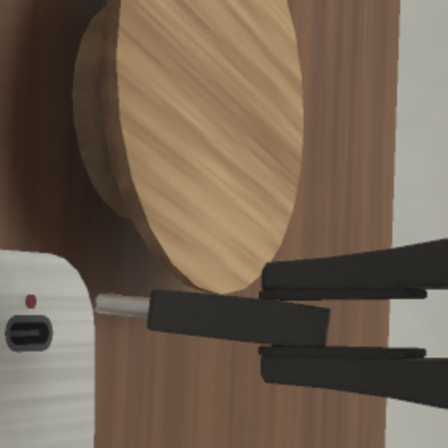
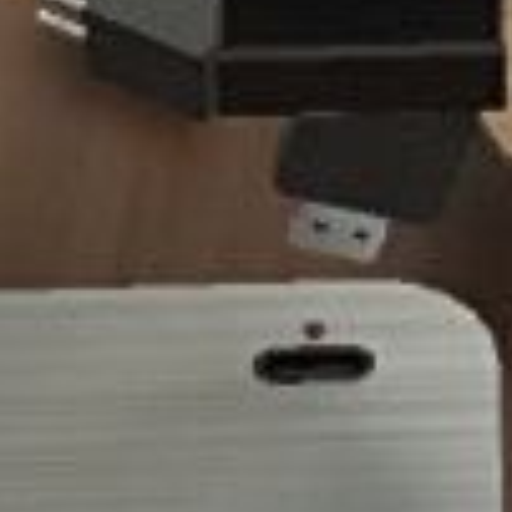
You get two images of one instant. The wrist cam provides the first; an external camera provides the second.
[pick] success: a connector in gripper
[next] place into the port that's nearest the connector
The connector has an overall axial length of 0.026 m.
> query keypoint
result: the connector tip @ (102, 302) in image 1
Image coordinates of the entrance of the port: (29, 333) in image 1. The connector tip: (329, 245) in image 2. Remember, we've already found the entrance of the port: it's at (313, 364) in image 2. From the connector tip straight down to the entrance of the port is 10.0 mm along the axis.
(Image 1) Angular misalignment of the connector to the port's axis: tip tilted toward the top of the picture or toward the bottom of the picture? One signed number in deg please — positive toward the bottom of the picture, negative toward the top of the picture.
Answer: -7
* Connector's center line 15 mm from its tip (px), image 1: (227, 316)
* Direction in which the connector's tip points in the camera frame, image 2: [-0.28, 0.60, 0.75]
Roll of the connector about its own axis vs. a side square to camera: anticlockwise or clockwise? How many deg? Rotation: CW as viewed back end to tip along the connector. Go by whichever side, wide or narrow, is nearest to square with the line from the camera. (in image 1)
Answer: Anticlockwise, 1°
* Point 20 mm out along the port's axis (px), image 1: (167, 335)
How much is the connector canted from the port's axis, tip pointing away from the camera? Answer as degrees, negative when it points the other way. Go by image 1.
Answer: -19
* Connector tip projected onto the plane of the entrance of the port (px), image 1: (37, 303)
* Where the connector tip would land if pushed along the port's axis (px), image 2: (335, 333)
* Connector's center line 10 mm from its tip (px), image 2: (363, 168)
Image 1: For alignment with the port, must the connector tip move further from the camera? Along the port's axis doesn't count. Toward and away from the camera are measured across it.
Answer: No
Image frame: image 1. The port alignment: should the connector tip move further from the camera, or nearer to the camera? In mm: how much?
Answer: Nearer, 1.8 mm
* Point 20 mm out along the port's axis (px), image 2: (302, 186)
